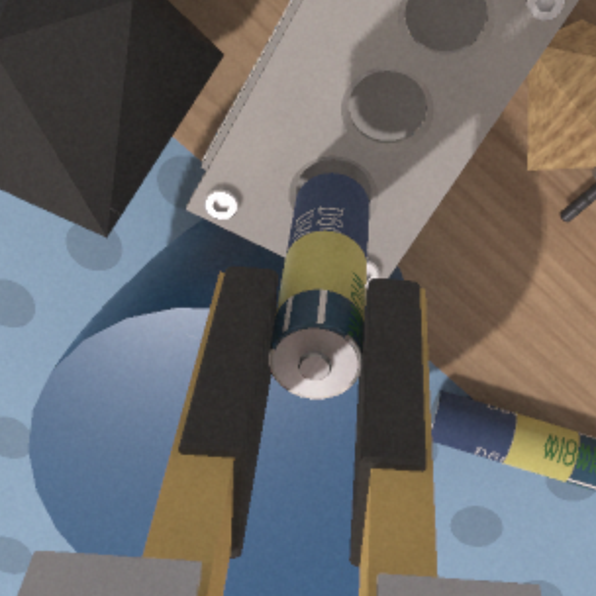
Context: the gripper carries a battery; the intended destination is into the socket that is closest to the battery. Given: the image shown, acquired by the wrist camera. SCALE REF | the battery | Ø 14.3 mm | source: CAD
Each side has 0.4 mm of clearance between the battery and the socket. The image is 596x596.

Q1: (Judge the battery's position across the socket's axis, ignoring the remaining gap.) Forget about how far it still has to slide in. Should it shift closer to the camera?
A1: No
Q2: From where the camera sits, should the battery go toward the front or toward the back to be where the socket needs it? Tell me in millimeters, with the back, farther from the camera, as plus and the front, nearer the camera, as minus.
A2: +1.7 mm
